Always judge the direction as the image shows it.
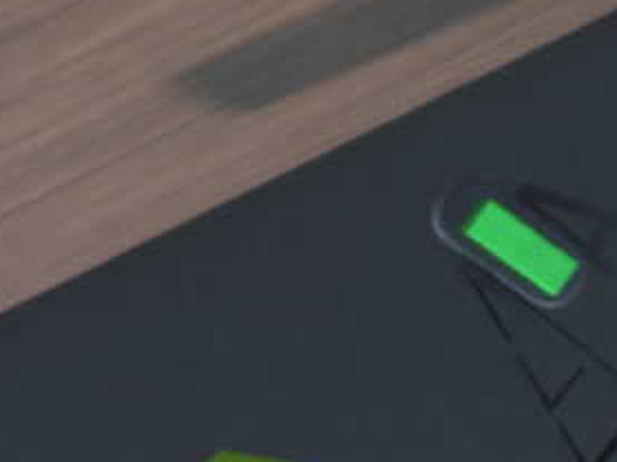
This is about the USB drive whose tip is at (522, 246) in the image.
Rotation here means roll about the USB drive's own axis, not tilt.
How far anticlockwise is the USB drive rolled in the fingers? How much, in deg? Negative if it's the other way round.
3

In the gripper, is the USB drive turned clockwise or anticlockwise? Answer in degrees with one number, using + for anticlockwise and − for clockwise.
3
